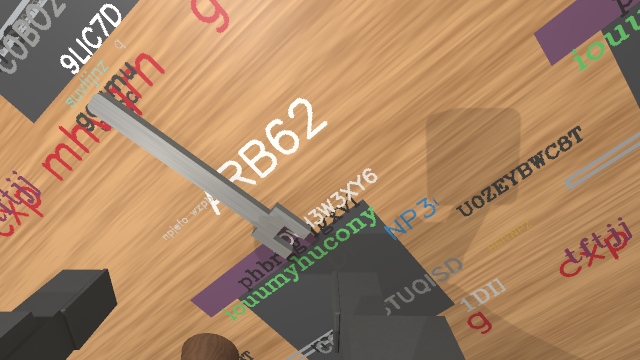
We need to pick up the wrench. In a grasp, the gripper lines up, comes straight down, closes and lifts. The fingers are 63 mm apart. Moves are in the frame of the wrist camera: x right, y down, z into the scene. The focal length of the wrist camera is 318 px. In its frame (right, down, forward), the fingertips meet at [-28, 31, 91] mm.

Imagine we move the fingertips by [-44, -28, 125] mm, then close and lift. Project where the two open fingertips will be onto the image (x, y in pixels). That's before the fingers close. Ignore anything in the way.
[168, 184] and [260, 184]

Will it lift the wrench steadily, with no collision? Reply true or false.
true

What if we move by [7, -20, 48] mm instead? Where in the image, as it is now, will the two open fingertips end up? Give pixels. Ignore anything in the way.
[200, 203] and [343, 205]
